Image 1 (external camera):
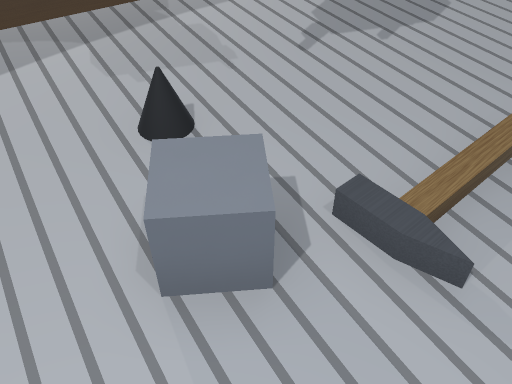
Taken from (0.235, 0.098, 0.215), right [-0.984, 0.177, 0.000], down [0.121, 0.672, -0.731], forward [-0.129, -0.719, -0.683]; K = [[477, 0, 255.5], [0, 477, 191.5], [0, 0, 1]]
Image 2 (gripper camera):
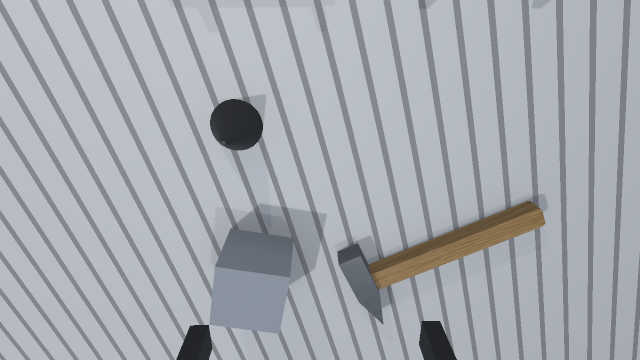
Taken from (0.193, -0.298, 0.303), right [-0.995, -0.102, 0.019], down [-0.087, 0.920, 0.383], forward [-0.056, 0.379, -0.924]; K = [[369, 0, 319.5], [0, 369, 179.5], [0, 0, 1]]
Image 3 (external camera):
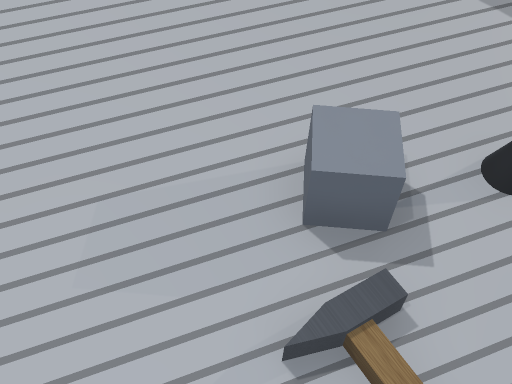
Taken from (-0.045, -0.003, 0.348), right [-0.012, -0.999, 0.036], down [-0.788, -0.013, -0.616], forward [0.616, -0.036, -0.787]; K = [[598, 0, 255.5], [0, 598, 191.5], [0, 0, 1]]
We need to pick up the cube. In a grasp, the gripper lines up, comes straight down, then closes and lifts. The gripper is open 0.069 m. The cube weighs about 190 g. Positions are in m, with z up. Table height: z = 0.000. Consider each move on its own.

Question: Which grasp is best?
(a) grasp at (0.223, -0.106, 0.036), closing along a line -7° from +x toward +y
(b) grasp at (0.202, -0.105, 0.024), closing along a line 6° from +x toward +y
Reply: (a)

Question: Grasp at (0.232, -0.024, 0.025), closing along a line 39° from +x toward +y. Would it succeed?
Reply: No.

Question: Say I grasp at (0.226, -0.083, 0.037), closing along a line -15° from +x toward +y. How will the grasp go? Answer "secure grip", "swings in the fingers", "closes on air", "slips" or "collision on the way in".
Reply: secure grip

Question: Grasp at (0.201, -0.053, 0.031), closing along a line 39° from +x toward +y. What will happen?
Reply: A finger catches its edge, and pushes it aside.

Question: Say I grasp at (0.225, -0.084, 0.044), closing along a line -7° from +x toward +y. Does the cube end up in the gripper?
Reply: Yes.
